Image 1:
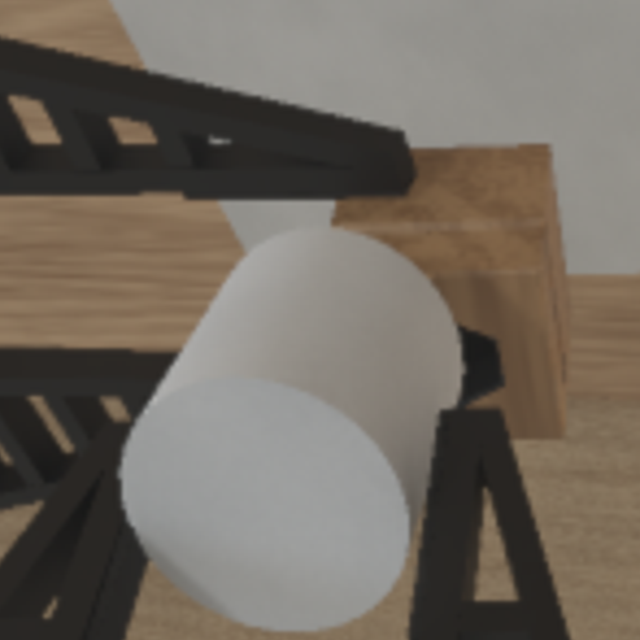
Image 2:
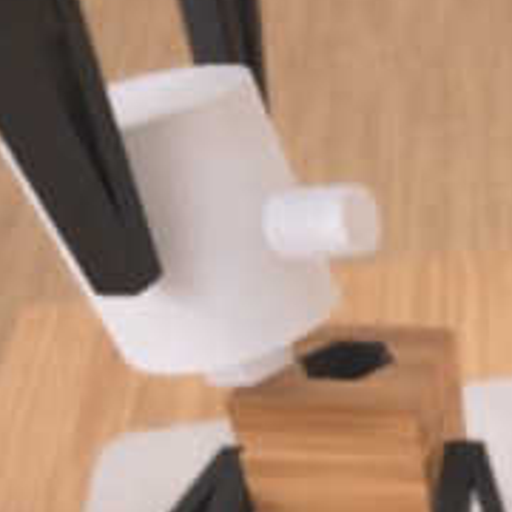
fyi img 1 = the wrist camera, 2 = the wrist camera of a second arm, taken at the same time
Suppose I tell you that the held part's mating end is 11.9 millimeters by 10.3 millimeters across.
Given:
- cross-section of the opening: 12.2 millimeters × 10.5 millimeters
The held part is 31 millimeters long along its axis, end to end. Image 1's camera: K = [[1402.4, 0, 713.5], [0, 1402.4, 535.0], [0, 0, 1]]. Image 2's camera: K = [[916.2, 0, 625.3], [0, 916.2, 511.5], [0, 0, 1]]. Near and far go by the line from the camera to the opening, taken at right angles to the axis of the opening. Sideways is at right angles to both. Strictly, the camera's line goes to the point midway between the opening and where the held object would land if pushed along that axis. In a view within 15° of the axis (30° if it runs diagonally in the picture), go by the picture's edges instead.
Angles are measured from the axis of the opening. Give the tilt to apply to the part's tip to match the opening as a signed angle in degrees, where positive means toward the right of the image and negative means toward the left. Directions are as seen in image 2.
-11°

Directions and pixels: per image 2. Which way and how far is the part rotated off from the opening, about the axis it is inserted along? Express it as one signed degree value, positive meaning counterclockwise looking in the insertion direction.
-10°

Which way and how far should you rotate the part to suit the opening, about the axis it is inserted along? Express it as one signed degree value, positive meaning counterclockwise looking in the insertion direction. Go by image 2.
+10°

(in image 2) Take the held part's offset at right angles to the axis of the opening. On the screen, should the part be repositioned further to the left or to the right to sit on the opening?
It should be repositioned further to the right.

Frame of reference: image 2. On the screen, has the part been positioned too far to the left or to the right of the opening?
It has been positioned too far to the left.

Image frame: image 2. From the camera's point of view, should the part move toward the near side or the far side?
Toward the far side.

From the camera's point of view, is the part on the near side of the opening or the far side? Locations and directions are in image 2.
The near side.
